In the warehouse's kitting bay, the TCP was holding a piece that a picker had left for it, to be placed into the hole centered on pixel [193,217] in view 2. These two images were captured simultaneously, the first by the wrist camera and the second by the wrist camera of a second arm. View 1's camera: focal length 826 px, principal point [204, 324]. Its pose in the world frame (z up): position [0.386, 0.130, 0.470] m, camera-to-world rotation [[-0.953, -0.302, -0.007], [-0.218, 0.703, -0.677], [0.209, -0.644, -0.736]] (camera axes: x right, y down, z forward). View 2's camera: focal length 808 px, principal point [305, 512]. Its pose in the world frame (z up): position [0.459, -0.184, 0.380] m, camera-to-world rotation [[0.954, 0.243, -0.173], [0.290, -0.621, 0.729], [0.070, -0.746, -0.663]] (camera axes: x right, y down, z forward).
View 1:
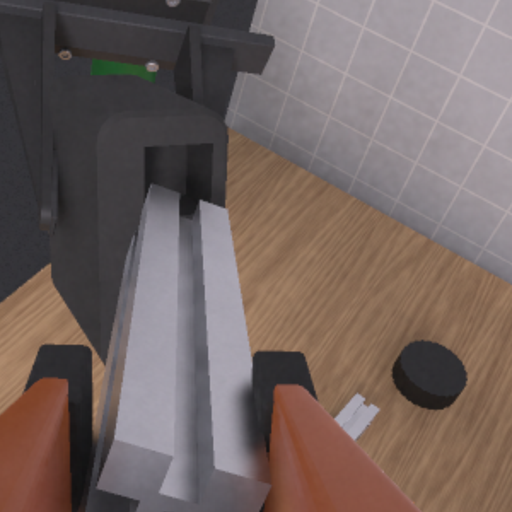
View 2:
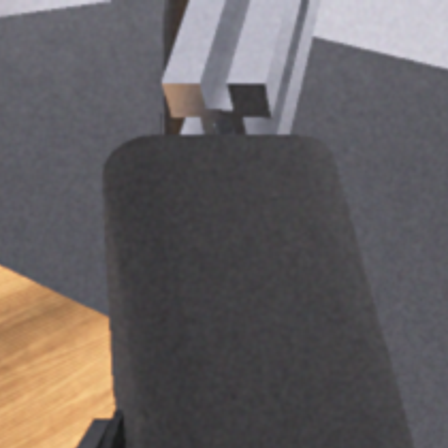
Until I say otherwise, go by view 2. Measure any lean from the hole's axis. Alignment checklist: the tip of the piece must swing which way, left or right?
right
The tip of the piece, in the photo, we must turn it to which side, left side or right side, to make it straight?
right
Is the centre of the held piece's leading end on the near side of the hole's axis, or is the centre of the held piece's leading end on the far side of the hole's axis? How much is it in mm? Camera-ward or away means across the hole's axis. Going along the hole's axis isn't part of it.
Far side, 8.1 mm
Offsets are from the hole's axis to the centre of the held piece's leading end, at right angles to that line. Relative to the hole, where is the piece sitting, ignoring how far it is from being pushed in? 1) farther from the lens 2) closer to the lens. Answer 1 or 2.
1
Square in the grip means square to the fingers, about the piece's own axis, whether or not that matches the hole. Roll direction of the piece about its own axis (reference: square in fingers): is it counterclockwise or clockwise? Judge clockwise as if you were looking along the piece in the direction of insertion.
Clockwise
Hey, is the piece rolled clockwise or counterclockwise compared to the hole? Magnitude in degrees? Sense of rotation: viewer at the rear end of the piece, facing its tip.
Clockwise, 18°
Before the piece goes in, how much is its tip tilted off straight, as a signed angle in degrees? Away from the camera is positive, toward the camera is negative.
-5°
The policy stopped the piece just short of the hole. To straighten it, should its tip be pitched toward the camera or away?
Its tip should be pitched away from the camera.
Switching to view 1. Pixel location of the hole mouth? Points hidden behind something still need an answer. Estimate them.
[178, 180]
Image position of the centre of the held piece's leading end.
[176, 232]
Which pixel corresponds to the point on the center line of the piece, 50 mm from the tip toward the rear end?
[174, 311]
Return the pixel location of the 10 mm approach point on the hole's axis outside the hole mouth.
[191, 190]
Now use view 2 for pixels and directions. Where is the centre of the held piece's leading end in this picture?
[224, 128]
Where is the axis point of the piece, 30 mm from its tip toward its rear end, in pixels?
[252, 29]
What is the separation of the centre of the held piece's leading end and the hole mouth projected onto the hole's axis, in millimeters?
26.9 mm
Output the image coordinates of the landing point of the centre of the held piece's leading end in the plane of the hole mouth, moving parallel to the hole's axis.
[248, 238]
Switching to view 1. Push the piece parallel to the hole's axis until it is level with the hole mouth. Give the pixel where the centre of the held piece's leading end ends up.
[143, 203]
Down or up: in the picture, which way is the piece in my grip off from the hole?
down
